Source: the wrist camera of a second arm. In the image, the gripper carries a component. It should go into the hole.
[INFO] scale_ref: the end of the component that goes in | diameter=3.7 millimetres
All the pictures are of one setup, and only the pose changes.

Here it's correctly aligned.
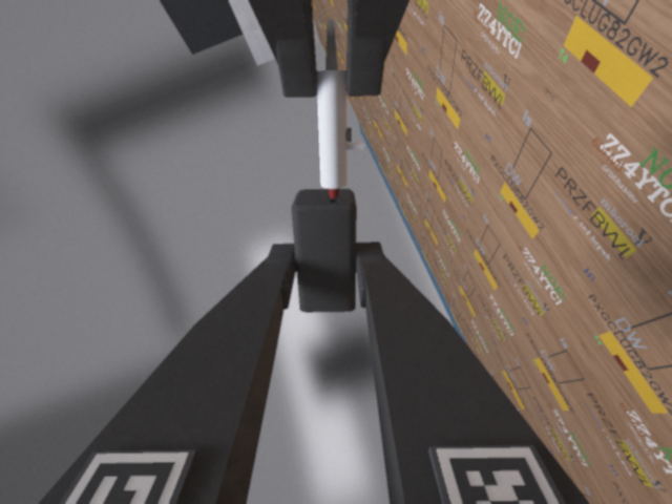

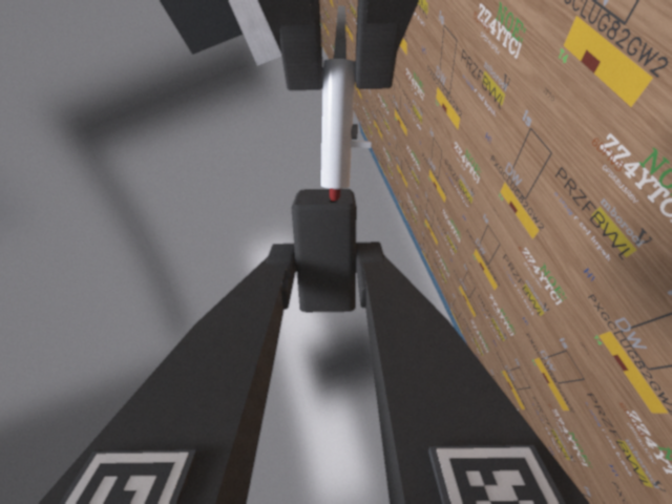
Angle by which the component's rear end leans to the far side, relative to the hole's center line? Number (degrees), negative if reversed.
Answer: +5

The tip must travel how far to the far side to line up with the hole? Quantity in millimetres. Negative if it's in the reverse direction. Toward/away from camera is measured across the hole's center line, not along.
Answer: +9.8

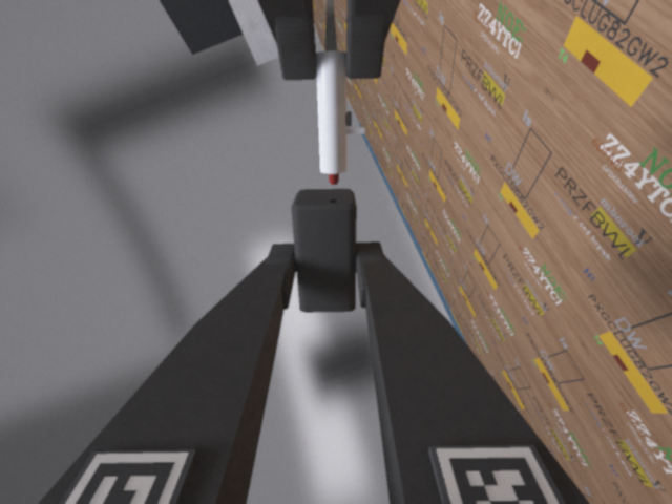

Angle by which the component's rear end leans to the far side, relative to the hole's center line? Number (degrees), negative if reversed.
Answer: +1

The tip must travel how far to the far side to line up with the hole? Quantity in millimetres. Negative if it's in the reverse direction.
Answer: -0.1

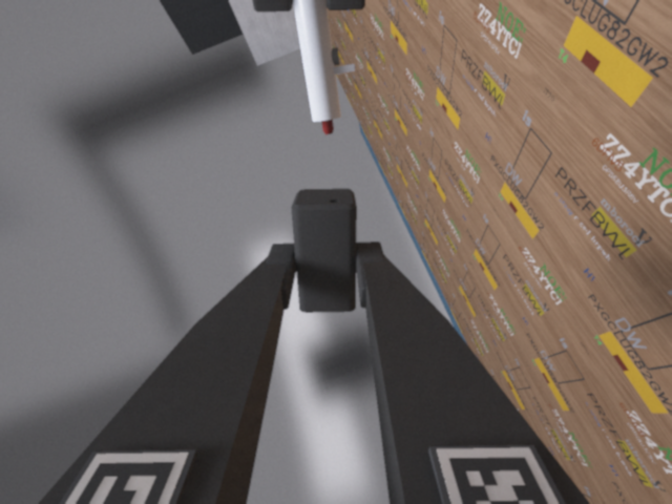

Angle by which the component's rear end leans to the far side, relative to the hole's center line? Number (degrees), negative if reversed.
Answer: 0

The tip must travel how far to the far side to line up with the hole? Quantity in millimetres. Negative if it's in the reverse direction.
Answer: +1.1

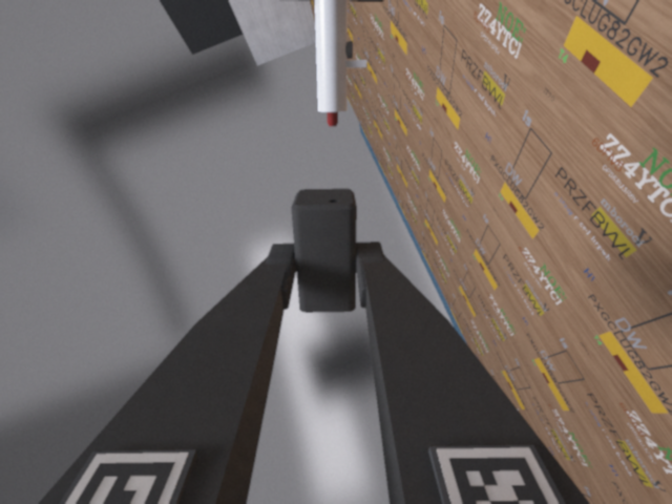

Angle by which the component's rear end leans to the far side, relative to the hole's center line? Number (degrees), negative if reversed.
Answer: 0

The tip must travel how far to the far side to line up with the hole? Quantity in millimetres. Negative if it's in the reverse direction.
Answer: 0.0

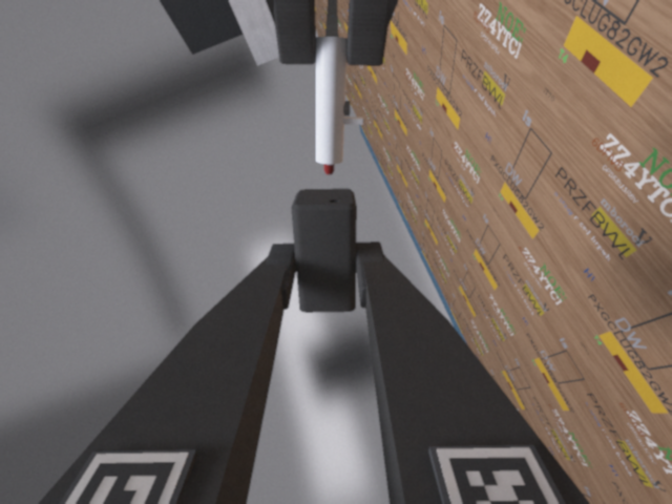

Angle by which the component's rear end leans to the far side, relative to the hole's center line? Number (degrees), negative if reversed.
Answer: -4

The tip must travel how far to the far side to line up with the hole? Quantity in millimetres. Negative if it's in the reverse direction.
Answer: -0.5

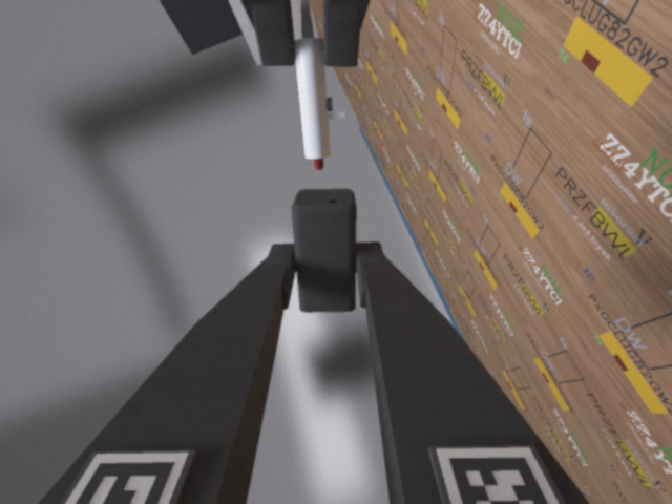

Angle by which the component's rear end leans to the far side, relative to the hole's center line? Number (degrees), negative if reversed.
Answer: +2

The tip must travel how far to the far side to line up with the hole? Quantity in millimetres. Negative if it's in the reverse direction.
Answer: -5.8

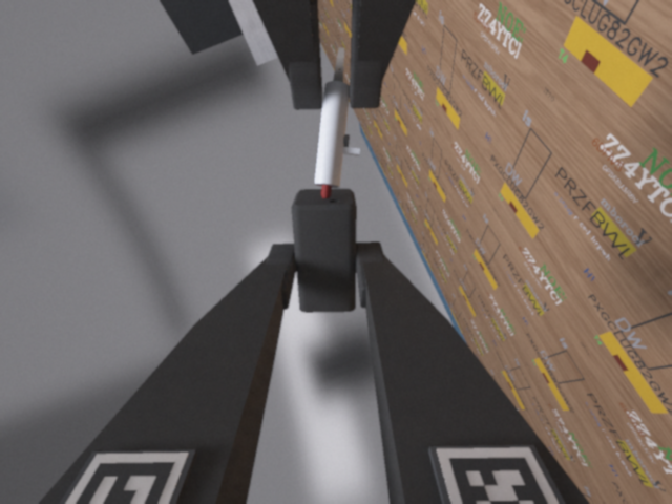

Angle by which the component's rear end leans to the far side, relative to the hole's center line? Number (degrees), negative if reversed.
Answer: +23

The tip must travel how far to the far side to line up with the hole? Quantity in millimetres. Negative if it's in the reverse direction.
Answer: -1.8
